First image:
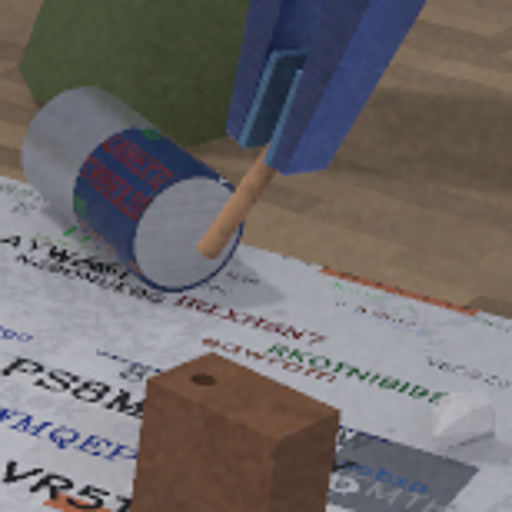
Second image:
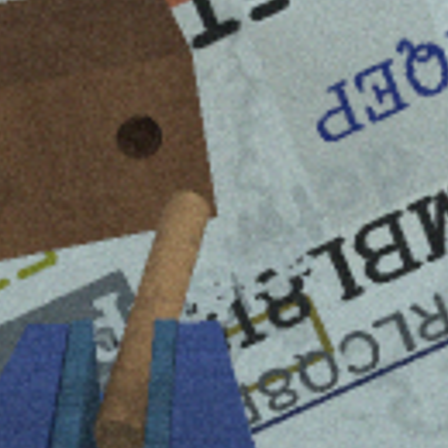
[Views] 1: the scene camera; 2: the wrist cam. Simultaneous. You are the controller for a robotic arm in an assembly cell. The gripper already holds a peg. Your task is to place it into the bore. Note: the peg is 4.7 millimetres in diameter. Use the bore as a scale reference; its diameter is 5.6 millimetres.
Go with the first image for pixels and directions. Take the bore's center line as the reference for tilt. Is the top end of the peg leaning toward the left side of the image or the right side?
Right side
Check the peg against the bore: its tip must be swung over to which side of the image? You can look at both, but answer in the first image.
Right
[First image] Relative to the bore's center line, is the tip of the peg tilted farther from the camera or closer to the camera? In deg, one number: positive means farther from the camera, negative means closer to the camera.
+3
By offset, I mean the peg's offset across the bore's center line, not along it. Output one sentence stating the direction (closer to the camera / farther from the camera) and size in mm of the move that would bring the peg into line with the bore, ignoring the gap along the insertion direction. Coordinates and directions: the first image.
Move it 1 mm farther from the camera.
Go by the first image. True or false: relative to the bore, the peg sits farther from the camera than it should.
False
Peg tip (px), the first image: (206, 252)
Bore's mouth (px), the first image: (204, 380)
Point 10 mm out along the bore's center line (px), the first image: (210, 336)
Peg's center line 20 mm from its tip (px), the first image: (260, 175)
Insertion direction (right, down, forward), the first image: [-0.06, 0.89, 0.45]
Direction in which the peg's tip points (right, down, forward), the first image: [-0.46, 0.74, 0.50]
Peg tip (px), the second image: (187, 209)
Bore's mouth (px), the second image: (139, 137)
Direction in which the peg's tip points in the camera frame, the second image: [0.16, -0.70, 0.69]
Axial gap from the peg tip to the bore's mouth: 29 mm
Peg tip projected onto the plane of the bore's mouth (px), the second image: (152, 116)
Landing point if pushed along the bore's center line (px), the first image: (189, 379)
